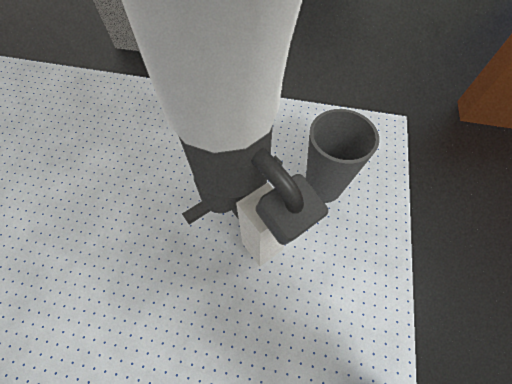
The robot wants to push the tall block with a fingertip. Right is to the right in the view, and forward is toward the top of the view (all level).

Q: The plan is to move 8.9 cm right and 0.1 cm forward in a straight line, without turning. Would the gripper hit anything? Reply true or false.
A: true
